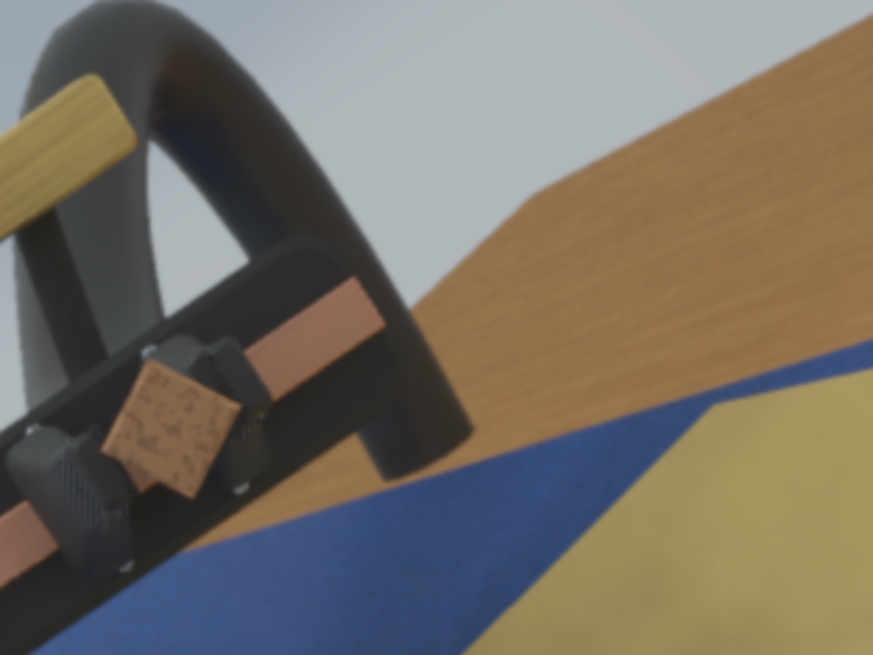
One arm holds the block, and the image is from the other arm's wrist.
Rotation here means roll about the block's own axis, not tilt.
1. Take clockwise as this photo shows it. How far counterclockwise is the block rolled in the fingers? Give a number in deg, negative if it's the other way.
29

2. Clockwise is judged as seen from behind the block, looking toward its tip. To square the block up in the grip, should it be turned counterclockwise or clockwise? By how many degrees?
counterclockwise, 29°

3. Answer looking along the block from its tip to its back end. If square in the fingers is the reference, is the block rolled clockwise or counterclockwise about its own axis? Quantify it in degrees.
counterclockwise, 29°

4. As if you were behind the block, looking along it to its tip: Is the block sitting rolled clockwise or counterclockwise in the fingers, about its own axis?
clockwise
